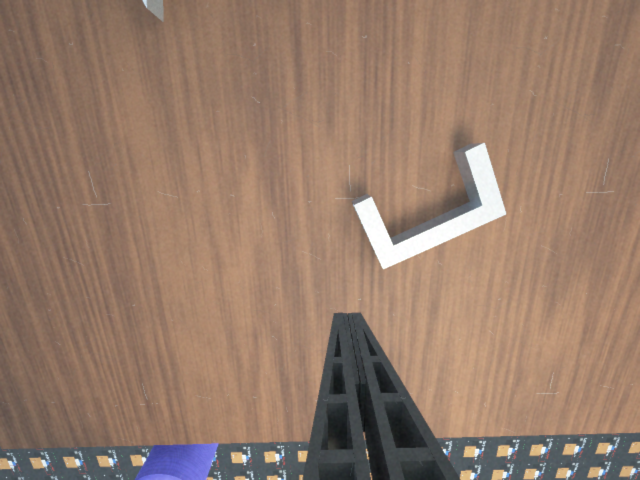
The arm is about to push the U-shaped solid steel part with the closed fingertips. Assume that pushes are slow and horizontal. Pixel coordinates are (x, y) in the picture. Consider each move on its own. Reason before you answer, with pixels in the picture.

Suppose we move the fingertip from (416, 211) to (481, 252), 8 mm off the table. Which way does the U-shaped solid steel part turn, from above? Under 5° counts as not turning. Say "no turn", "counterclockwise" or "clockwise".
Center of mass: (429, 216)
Looking along the push, its line passes 2 mm right of the center of mass.
The fingertip meets that side 33° from head-on, so it slides along it, and the force ends up right of the center of mass.
That turns it counterclockwise.
Answer: counterclockwise

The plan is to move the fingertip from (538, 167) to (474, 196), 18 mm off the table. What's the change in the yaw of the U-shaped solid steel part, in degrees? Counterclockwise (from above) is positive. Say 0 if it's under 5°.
Center of mass: (429, 216)
Looking along the push, its line passes 2 mm right of the center of mass.
That leaves almost no lever to turn it.
Answer: 0

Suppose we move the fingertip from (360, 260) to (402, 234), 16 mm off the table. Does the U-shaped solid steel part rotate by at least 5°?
Center of mass: (429, 216)
Looking along the push, its line passes 2 mm left of the center of mass.
That leaves almost no lever to turn it.
Answer: No.

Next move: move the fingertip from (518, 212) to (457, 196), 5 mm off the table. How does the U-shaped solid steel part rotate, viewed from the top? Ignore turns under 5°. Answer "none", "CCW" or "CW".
Center of mass: (429, 216)
Looking along the push, its line passes 25 mm right of the center of mass.
Pushing on the right turns it counterclockwise.
Answer: CCW

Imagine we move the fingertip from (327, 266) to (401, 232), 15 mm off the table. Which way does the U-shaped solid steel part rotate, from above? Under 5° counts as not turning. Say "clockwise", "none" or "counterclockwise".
Center of mass: (429, 216)
Looking along the push, its line passes 1 mm right of the center of mass.
That leaves almost no lever to turn it.
Answer: none

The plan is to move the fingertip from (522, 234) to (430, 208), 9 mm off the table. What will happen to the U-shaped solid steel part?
Center of mass: (429, 216)
Looking along the push, its line passes 7 mm right of the center of mass.
Pushing on the right turns it counterclockwise.
Answer: It slides, and turns counterclockwise by about 25° (seen from above).
